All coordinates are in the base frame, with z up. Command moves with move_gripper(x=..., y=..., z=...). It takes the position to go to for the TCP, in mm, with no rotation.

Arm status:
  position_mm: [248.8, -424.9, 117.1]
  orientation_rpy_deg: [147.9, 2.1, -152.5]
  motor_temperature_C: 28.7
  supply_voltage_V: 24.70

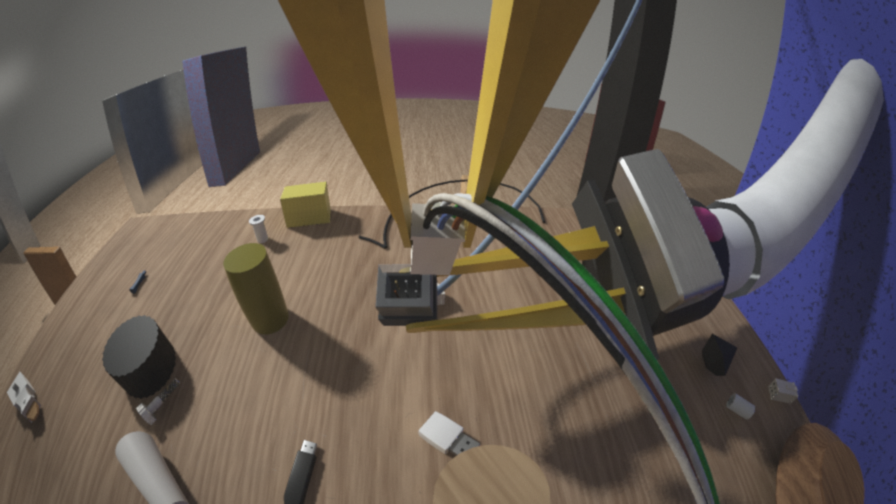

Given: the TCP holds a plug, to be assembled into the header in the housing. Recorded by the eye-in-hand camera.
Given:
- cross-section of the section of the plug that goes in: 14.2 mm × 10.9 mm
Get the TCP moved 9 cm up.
move_gripper(x=248.8, y=-424.9, z=207.1)
